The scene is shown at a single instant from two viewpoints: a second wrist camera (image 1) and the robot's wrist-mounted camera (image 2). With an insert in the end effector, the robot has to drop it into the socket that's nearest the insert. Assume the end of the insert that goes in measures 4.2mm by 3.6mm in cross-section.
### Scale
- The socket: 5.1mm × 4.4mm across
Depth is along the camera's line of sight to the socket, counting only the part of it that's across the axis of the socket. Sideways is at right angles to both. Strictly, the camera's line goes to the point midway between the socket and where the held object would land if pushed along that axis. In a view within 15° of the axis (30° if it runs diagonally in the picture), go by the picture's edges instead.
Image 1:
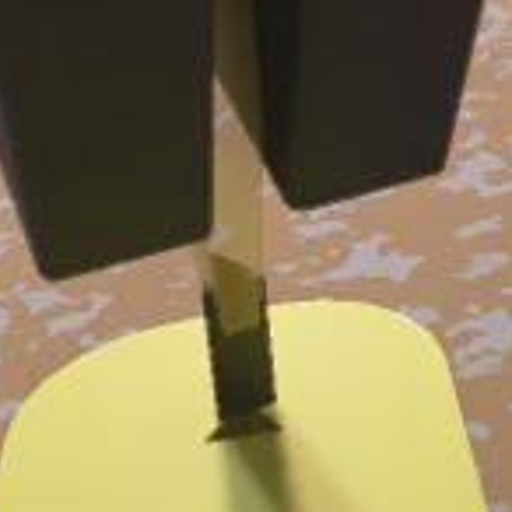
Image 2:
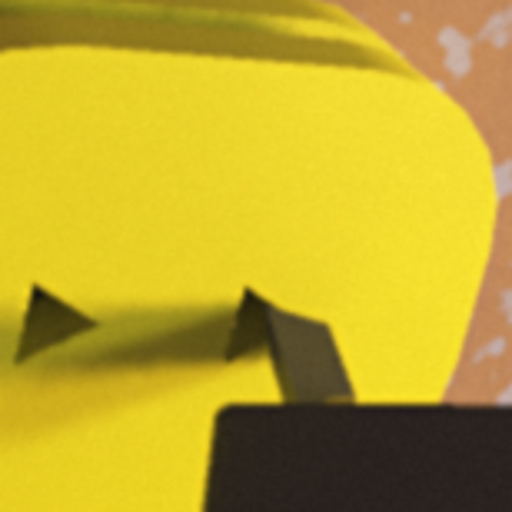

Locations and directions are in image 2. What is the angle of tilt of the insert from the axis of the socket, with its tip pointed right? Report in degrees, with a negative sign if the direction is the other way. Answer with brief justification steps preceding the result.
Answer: Tip at x=287, y=329
10 mm back along its center line: x=329, y=451
If it were straight, that would be at x=363, y=433
The difference has a component of 37.9 px left
At about 19.47 px/mm, that's 37.9 / 19.47 = 1.9 mm
Its back end leans asin(1.9 / 10) = 11° that way, so its tip points right
Final answer: 11
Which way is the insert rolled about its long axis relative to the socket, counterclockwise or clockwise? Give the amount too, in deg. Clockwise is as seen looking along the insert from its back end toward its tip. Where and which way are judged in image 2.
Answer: 19° counterclockwise
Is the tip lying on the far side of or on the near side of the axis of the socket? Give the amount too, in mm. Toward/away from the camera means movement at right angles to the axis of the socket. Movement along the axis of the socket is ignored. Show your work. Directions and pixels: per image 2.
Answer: Image 2: tip at x=287, y=329, socket at x=257, y=325
Image 1: tip at x=240, y=401, socket at x=243, y=423
Let g be the gap along the axis, d the offset away from image 2's camera, and s the offset to the right in image 2
s ≈ 1.3 mm
In image 2 it looks 1.2 mm out along the axis: 0.64 g + 0.76 d - 0.01 s = 1.2
In image 1 it looks 0.2 mm across the axis (right is positive): 0.79 d - 0.61 s = 0.2
Solving: g = 0.4 mm, d = 1.3 mm
Final answer: 1.3 mm to the far side
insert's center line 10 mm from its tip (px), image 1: x=226, y=278
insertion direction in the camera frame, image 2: [-0.38, -0.29, 0.88]
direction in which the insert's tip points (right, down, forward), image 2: [-0.20, -0.38, 0.91]
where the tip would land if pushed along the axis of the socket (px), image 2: x=284, y=325
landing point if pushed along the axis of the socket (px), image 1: x=242, y=407
